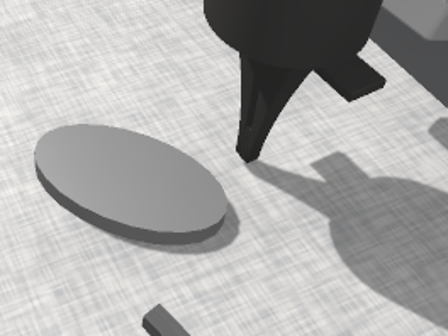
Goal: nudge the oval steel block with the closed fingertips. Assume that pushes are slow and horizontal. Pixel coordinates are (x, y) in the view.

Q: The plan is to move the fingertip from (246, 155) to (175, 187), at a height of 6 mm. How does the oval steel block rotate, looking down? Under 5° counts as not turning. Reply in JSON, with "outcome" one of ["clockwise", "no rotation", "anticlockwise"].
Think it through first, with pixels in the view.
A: In the view, it goes mostly left.
The center of mass is at (127, 181).
The push's line passes below the center of mass.
Pushing left, below the center of mass, turns it clockwise.
Answer: {"outcome": "clockwise"}
